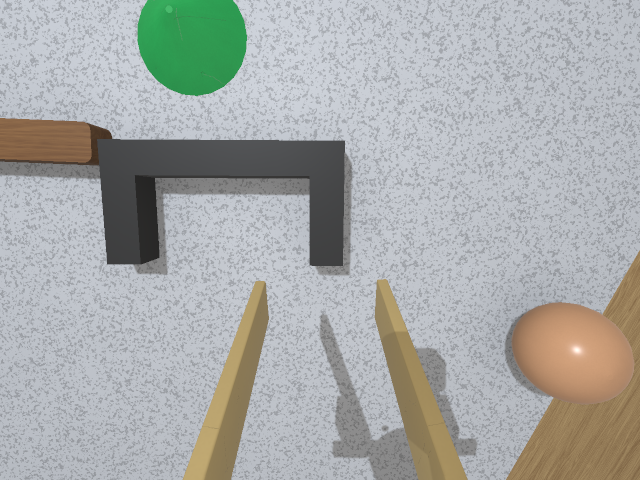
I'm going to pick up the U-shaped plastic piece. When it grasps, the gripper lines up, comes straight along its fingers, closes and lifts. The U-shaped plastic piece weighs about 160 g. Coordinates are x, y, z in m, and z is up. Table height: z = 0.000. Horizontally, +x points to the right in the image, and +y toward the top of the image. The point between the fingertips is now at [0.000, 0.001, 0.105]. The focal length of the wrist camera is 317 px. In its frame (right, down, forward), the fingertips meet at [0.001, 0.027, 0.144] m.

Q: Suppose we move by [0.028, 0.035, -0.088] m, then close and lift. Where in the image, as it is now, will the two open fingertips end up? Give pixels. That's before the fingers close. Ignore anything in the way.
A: [325, 214] and [394, 213]

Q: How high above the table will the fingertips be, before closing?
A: 0.016 m

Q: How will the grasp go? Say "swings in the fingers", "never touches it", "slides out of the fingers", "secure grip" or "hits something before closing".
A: hits something before closing

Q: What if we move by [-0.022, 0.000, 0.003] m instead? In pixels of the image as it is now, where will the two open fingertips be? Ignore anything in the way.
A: [216, 302] and [326, 301]

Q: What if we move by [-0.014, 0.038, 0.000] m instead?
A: [233, 215] and [345, 214]
